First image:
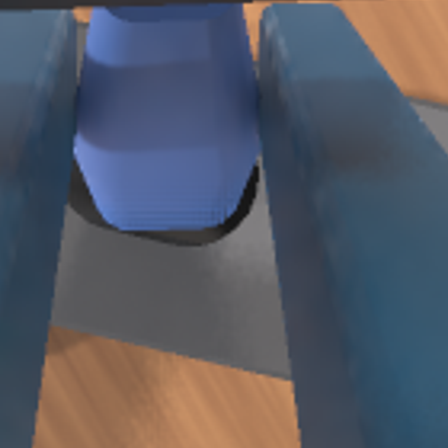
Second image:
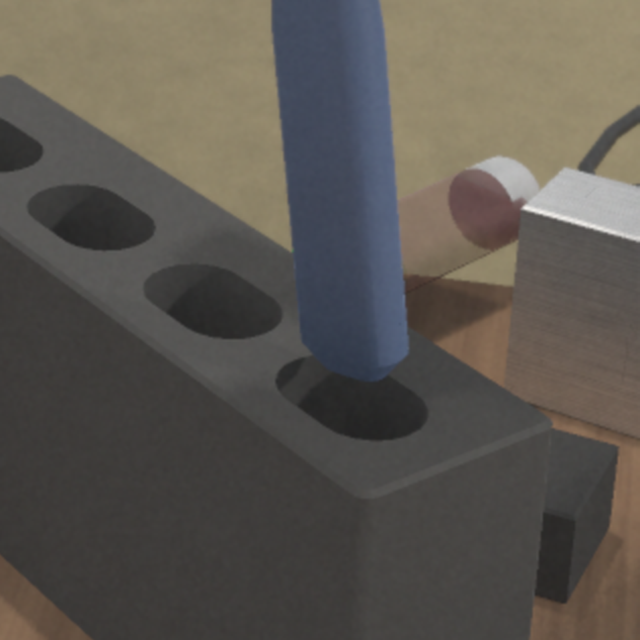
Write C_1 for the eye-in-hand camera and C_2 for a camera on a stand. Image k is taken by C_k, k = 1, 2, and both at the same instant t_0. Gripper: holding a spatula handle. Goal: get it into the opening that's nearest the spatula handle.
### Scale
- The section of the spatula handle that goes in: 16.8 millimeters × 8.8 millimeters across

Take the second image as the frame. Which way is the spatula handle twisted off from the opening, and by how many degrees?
Counterclockwise, 16°

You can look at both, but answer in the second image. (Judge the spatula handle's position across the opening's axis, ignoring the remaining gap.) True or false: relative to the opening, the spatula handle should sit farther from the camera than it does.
False

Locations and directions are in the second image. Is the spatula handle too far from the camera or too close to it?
Too far from the camera, by 4 mm.

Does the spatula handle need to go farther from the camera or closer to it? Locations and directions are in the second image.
Closer to the camera, by 4 mm.

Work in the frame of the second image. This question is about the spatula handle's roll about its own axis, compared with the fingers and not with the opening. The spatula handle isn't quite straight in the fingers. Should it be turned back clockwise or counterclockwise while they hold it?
It should be turned back clockwise, 3 degrees.

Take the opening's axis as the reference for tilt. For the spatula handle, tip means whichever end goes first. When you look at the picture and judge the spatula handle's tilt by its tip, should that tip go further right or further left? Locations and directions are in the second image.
The tip should go further left.

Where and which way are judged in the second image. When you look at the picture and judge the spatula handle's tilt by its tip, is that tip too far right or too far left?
The tip is too far right.

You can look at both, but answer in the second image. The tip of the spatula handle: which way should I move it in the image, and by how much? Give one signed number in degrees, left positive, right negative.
7°
